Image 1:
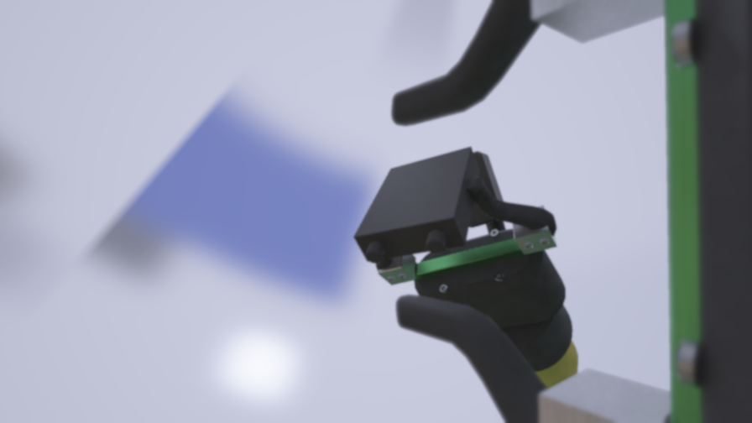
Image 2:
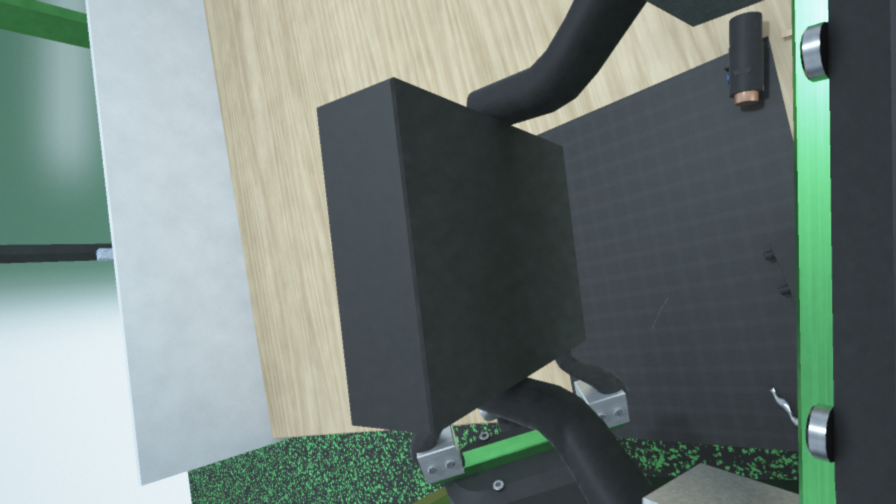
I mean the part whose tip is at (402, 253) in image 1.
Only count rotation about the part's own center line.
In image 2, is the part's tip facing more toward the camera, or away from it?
away
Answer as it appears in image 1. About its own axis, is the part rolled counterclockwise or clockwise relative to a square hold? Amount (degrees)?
5° clockwise
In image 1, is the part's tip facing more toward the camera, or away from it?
toward
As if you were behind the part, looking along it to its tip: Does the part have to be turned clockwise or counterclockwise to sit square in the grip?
clockwise
